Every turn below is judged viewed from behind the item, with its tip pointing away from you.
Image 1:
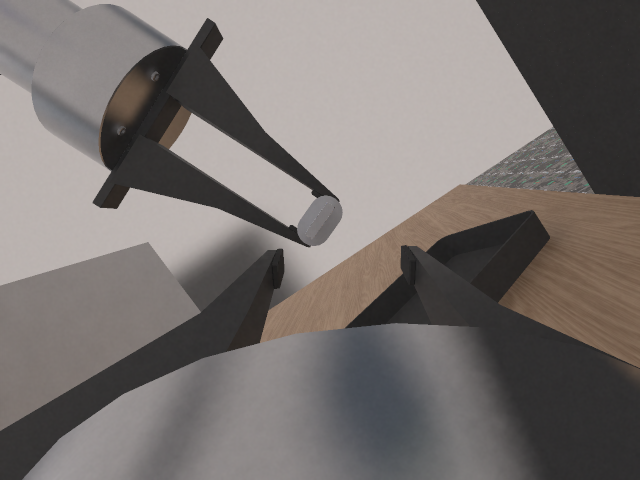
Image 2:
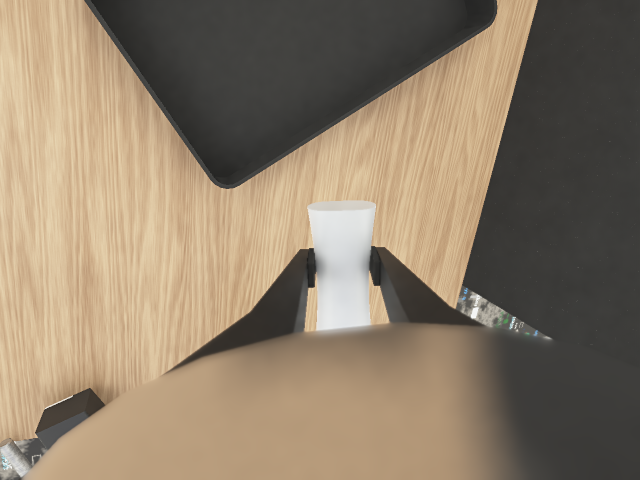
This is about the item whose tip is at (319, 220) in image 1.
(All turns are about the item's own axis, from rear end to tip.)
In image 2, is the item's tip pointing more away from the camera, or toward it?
Away
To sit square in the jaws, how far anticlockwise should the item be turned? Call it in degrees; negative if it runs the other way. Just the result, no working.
-3
